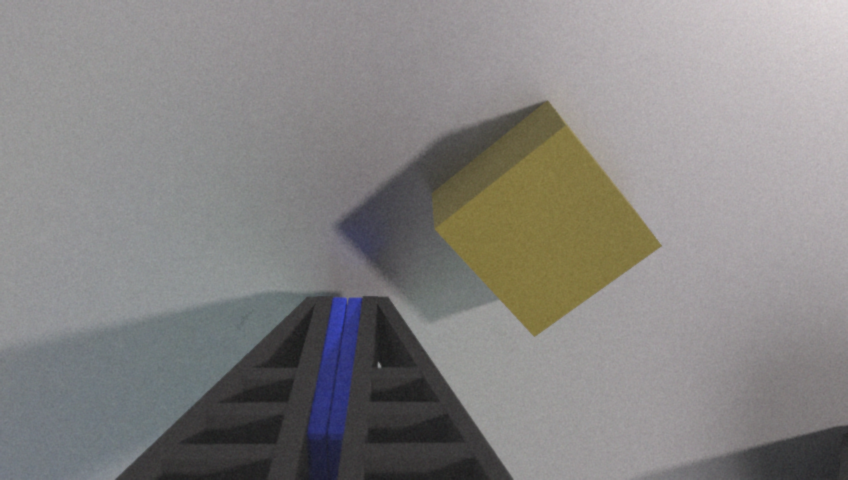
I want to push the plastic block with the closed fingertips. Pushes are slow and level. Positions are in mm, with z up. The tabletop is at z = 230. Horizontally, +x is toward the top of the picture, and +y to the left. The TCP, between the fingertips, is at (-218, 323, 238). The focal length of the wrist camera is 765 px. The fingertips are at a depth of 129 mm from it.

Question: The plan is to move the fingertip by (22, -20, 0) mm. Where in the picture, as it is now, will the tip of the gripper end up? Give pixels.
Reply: (471, 198)

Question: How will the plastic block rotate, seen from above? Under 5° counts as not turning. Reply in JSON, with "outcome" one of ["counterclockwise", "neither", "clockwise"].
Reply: {"outcome": "clockwise"}

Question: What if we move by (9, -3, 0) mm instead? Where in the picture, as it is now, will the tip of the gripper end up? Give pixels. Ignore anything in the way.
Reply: (365, 278)

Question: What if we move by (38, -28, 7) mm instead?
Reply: (535, 108)
